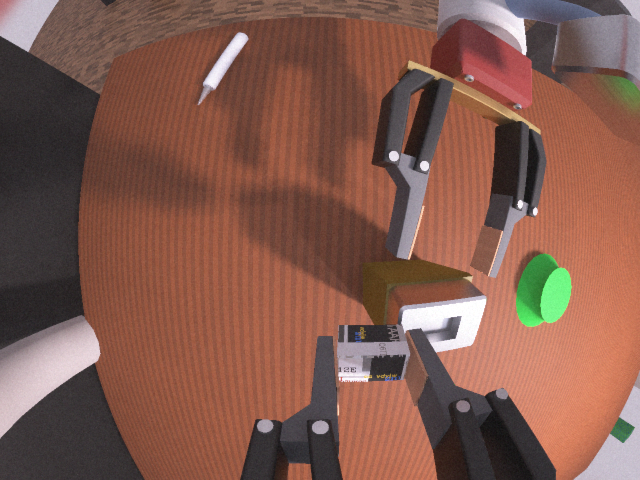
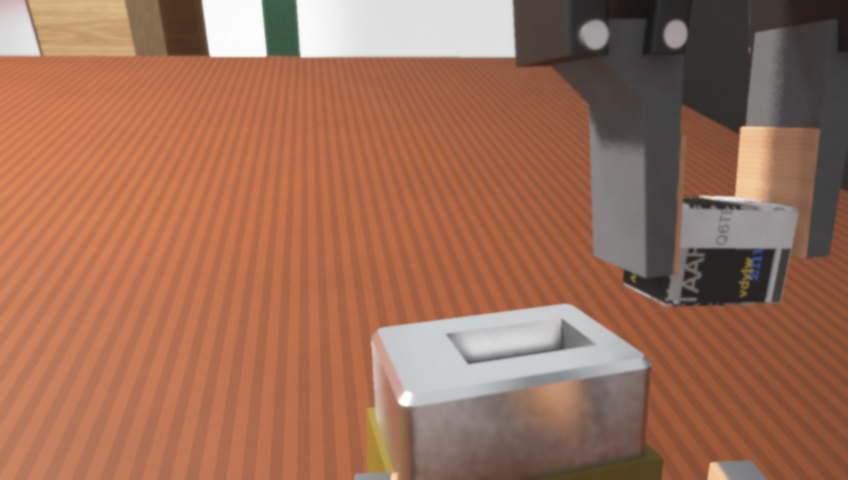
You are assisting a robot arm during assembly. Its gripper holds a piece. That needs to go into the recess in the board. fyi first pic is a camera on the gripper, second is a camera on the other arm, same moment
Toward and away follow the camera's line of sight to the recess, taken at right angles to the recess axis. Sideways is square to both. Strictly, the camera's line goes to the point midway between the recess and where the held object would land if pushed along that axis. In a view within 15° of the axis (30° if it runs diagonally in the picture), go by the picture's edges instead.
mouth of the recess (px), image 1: (436, 331)
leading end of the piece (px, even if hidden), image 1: (369, 337)
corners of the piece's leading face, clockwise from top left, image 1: (340, 325), (400, 324), (396, 347), (340, 348)
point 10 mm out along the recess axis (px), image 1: (443, 342)
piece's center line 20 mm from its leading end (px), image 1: (372, 368)
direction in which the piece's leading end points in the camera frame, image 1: [0.10, -0.32, 0.94]
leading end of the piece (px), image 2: (698, 294)
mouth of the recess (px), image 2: (518, 339)
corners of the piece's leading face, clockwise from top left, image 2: (626, 286), (725, 284), (774, 304), (666, 306)
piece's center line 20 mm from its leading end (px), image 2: (714, 204)
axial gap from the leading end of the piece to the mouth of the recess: 8.4 mm
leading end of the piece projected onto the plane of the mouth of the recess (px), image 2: (695, 330)
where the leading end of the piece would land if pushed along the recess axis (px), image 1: (366, 326)
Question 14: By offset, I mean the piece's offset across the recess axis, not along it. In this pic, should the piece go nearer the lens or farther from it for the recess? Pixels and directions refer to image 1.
Farther
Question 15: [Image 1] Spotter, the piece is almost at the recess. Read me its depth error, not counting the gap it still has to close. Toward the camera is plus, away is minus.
+24.4 mm
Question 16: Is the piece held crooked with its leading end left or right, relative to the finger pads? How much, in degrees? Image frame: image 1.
right, 5.9 degrees
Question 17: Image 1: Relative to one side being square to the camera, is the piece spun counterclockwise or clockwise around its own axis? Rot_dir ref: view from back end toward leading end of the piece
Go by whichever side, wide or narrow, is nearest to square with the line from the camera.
clockwise
